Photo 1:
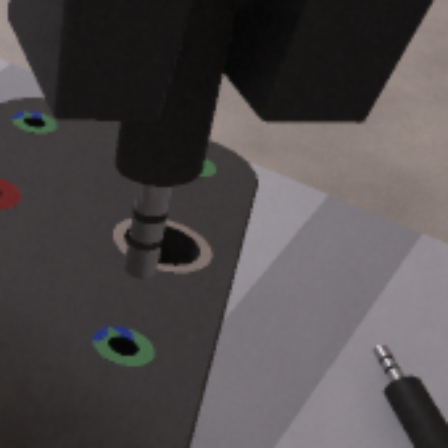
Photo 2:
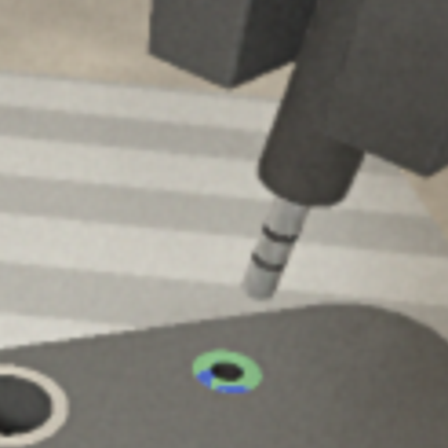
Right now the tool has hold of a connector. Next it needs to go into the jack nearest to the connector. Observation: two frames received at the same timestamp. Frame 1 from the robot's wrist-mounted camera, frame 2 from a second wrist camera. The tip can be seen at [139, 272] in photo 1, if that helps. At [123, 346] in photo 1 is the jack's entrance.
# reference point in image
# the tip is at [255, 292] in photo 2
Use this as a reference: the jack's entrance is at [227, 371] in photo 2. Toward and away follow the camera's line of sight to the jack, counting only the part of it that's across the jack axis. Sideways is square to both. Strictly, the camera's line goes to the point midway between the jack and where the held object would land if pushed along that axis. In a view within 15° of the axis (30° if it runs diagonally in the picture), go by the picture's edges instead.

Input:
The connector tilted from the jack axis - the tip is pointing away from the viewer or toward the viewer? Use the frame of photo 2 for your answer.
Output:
away
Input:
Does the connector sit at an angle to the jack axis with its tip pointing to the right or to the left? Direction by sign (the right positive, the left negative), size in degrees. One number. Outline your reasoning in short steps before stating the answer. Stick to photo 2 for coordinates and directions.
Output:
Tip at [255, 292]
20 mm back along its center line: [324, 123]
If it were straight, that would be at [295, 109]
The difference has a component of 31.0 px to the right
At about 11.47 px/mm, that's 31.0 / 11.47 = 2.7 mm
Its tail end leans asin(2.7 / 20) = 8° that way, so its tip points to the left
So: -8
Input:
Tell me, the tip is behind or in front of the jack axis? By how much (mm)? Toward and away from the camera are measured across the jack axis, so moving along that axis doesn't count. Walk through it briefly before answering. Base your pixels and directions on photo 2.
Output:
Photo 2: tip at [255, 292], jack at [227, 371]
Photo 1: tip at [139, 272], jack at [123, 346]
Let g be the gap along the axis, d the offset away from photo 2's camera, and s the offset to the right in photo 2
s ≈ 1.2 mm
In photo 2 it looks 8.5 mm out along the axis: 0.8 g + 0.6 d = 8.5
In photo 1 it looks 8.5 mm out along the axis: 0.81 g - 0.31 d - 0.5 s = 8.5
Solving: g = 11.0 mm, d = -0.5 mm
So: 0.5 mm in front
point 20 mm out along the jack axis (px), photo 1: [176, 205]
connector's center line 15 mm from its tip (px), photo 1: [159, 155]
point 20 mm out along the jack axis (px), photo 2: [260, 211]
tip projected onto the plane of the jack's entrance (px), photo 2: [237, 377]
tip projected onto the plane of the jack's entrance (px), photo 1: [112, 346]
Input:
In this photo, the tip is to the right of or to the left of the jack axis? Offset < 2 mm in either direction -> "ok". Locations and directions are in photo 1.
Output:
ok
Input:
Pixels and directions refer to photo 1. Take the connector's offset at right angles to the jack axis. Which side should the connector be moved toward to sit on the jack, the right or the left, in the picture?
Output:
right
